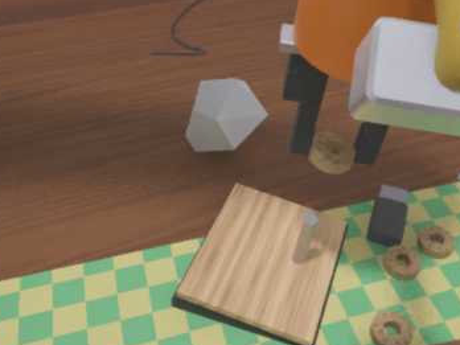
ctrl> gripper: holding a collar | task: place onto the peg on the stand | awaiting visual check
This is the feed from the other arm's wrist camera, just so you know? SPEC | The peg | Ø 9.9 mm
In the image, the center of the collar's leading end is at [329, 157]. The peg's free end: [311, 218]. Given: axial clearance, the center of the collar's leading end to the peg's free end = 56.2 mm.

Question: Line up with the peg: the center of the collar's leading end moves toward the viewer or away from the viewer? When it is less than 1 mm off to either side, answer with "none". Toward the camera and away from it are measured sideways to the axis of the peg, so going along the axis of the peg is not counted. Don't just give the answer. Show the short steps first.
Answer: Leading end at [329, 157], peg at [311, 218]
Gap along the axis ≈ 56.2 mm
Pushed straight on, it lands at [310, 215]
Its miss has a component of 3.6 px away from the viewer
Scale that way ≈ 1.08 px/mm
Offset = 3.6 / 1.08 = 3.3 mm
Answer: Toward
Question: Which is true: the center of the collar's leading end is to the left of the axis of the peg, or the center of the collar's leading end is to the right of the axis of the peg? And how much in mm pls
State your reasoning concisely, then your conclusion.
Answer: Leading end at [329, 157], peg at [311, 218]
Gap along the axis ≈ 56.2 mm
Pushed straight on, it lands at [310, 215]
Its miss has a component of 1.3 px to the left
Scale that way ≈ 1.45 px/mm
Offset = 1.3 / 1.45 = 0.9 mm
Answer: 0.9 mm left
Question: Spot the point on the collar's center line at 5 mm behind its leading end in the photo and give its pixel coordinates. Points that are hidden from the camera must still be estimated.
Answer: [331, 151]
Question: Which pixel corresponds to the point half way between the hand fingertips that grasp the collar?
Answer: [331, 151]
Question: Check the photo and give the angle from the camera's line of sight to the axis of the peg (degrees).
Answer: 41
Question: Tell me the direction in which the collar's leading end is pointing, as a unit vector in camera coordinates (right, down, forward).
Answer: [-0.24, 0.67, 0.70]
